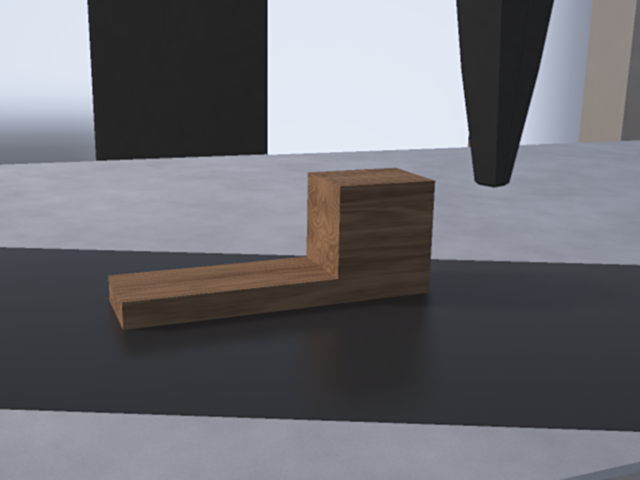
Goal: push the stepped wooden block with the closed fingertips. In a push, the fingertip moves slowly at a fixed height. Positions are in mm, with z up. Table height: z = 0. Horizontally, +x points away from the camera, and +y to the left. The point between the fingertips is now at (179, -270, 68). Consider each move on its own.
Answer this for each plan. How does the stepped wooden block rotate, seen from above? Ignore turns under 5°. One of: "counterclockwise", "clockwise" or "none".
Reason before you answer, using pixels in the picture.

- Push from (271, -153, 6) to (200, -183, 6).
Center of mass: (325, 248)
Path: (244, 259) to (292, 300)
Looking along the push, its line passes 29 mm right of the center of mass.
Pushing on the right turns it counterclockwise.
Answer: counterclockwise

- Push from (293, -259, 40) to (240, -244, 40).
Center of mass: (325, 248)
Path: (427, 196) to (413, 215)
Looking along the push, its line passes 42 mm left of the center of mass.
Pushing on the left turns it clockwise.
Answer: clockwise

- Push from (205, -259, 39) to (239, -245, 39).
Center of mass: (325, 248)
Path: (453, 235) to (415, 219)
Looking along the push, its line passes 44 mm right of the center of mass.
Pushing on the right turns it counterclockwise.
Answer: counterclockwise
